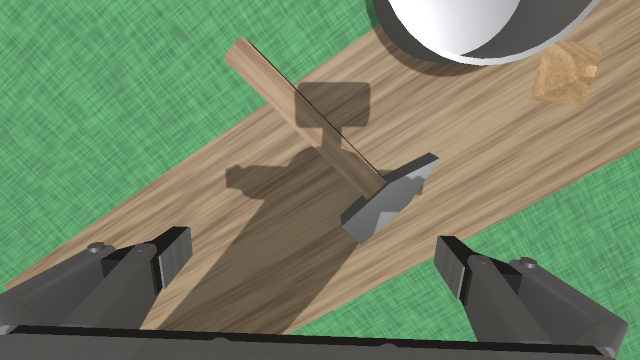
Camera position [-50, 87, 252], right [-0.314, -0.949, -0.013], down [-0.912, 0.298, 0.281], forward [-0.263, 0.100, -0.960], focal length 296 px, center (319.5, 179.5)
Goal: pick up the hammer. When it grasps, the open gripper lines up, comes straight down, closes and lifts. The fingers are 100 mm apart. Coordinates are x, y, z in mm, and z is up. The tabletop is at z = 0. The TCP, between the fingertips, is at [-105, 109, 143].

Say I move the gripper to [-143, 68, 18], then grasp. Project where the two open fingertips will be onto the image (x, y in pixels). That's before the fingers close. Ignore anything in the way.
[319, 193] and [439, 197]

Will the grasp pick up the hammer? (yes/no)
yes

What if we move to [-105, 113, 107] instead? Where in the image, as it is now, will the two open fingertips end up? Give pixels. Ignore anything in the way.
[214, 210] and [402, 216]

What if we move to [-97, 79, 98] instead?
[271, 172] and [457, 178]

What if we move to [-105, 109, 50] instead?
[247, 178] and [388, 183]

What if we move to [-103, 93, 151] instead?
[218, 233] and [483, 242]
